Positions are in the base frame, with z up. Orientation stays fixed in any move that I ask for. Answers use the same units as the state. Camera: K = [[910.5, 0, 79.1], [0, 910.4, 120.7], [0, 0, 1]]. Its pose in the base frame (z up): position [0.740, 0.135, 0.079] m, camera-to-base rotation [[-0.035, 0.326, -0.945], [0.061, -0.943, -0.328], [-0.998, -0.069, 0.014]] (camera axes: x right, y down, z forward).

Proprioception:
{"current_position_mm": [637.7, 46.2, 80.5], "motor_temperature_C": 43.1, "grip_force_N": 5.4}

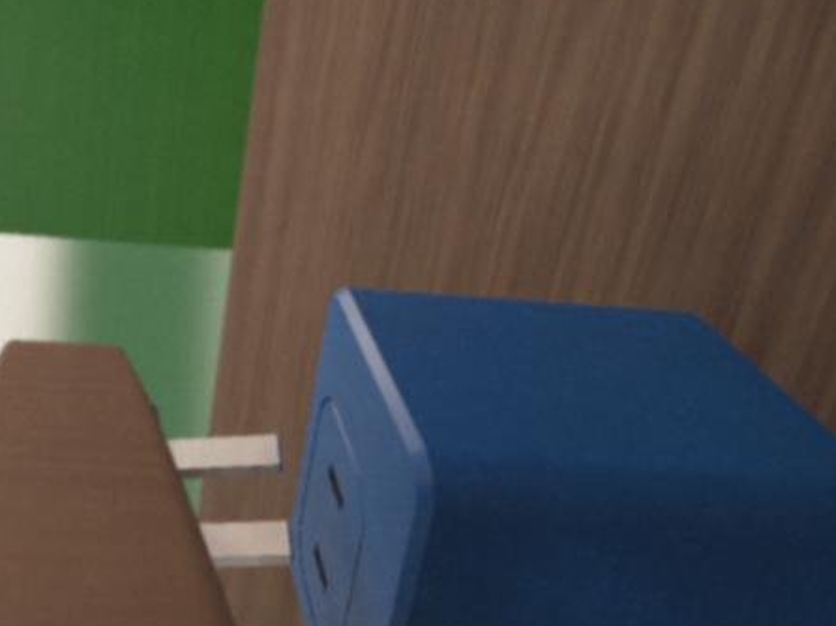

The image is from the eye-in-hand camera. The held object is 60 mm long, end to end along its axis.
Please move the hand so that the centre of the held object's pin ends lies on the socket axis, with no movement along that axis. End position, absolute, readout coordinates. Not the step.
[639.2, 43.4, 80.5]

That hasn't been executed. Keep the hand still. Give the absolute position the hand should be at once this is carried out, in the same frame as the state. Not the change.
[637.7, 46.2, 80.5]
